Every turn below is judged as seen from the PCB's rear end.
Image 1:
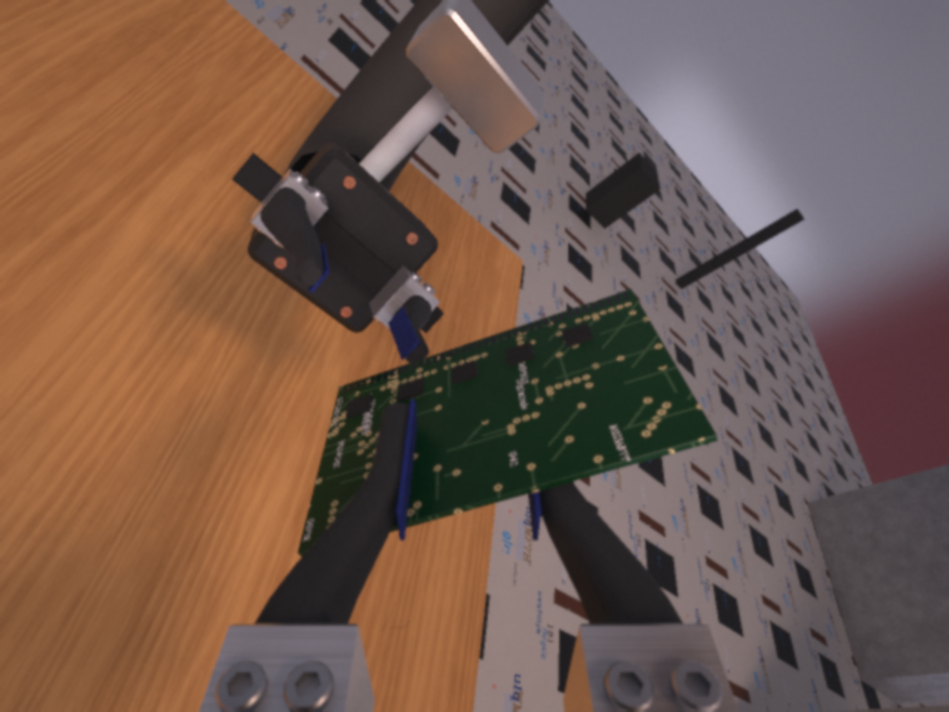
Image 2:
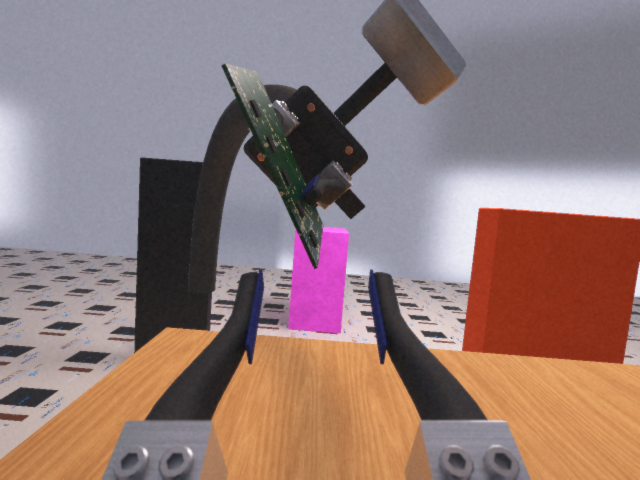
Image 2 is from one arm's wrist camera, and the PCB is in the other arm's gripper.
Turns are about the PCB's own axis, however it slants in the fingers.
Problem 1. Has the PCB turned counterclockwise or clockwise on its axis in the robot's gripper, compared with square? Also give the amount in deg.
21° counterclockwise
